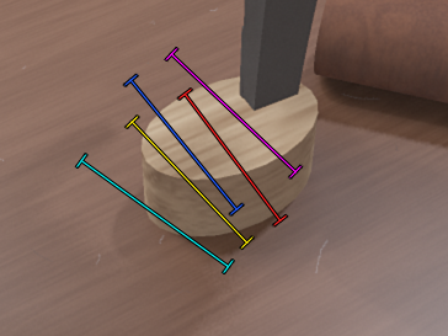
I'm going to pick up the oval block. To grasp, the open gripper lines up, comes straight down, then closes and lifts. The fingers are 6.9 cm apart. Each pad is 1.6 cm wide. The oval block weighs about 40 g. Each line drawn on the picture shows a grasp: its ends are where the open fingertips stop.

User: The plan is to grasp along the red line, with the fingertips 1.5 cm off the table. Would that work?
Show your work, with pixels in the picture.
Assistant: Open fingertips: [185, 94] and [280, 220]
Way in: clear.
The fingers overlap it by 1.5 cm from their tips.
Width at the pads: 4.2 cm
Once gripped, the pads press on it head-on.
Weight: about 40 g
Center of mass: [230, 154], 0.0 cm horizontally from the middle of where it's gripped
The pads can hold that.
Answer: Yes.
